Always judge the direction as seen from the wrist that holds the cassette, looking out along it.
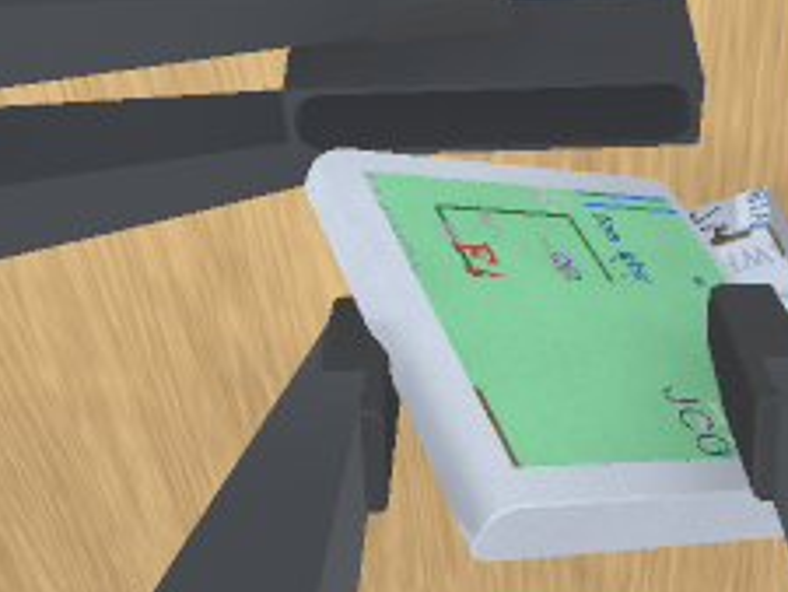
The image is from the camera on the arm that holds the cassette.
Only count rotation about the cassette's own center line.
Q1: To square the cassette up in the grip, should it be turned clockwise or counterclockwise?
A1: counterclockwise

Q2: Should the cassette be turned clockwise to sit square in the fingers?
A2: no
